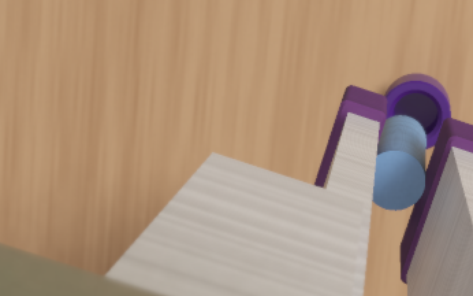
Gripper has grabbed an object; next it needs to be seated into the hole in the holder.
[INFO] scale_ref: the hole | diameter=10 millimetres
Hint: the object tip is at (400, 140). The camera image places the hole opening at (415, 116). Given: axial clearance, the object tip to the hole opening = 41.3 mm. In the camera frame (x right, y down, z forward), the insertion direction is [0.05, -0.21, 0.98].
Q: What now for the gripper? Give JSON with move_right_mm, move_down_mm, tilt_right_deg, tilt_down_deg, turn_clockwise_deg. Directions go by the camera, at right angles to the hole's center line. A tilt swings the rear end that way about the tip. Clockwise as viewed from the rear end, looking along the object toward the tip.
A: {"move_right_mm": 2.1, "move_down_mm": 2.4, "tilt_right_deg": 0, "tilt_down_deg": 0, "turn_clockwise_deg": 0}
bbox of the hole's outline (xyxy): [392, 93, 438, 138]
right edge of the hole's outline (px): (438, 116)
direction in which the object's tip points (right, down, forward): [0.05, -0.21, 0.98]
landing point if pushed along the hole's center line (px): (405, 105)
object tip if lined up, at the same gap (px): (412, 154)
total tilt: 0 deg
